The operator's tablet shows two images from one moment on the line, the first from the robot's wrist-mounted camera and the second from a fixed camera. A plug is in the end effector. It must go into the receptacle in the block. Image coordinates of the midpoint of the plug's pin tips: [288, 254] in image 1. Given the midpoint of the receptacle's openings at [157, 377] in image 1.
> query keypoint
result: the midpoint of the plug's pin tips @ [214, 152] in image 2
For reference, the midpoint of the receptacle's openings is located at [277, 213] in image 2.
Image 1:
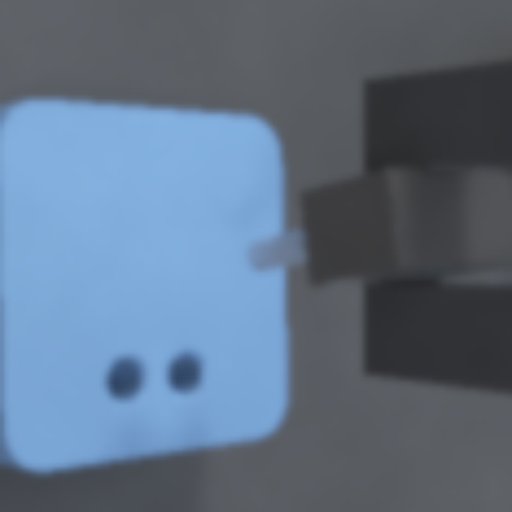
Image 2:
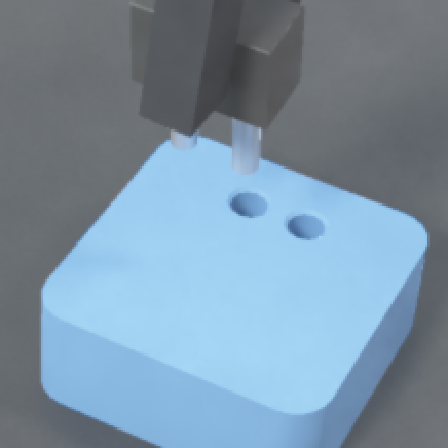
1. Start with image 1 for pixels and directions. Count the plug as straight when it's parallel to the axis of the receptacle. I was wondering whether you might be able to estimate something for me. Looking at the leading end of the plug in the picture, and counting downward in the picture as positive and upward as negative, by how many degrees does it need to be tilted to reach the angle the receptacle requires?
-6°
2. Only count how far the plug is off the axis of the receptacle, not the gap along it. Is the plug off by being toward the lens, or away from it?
Away from the lens, 4.4 mm.
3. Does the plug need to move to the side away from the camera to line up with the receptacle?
No
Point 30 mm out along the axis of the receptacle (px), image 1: [277, 386]
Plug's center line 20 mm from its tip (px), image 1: [381, 235]
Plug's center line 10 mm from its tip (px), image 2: [215, 112]
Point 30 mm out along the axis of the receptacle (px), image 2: [292, 90]
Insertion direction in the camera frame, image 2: [-0.08, 0.77, 0.63]
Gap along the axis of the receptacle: 27.1 mm
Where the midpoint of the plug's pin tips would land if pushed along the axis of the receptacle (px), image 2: [204, 264]
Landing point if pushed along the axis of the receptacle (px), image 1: [182, 259]
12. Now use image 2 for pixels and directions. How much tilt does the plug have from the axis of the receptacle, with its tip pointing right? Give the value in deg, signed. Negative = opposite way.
2
